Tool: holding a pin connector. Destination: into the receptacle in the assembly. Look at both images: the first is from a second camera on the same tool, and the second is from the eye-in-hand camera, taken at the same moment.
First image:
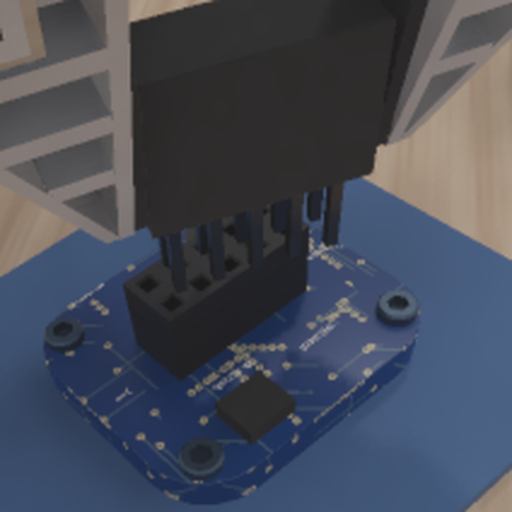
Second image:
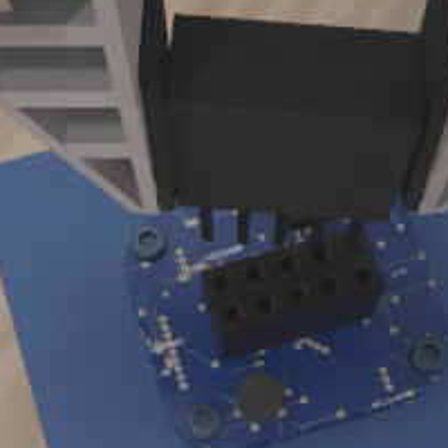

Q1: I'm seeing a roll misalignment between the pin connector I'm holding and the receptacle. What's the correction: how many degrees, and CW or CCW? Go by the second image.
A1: 22° CCW
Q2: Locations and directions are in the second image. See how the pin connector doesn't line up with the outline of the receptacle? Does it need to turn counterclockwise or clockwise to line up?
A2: counterclockwise
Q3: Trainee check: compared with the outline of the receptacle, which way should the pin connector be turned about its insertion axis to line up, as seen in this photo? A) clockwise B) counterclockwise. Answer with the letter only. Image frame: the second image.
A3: B
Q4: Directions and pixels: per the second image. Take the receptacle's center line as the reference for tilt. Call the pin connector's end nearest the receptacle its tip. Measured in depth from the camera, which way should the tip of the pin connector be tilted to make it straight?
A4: Away from the camera
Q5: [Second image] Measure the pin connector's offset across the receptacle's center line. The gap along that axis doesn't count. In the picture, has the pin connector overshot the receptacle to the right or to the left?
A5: It has overshot to the left.
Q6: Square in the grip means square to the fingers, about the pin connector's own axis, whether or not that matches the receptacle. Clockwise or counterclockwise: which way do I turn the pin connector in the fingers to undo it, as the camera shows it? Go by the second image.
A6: counterclockwise
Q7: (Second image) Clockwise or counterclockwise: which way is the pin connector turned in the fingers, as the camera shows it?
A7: clockwise
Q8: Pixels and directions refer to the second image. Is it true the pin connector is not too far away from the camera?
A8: No
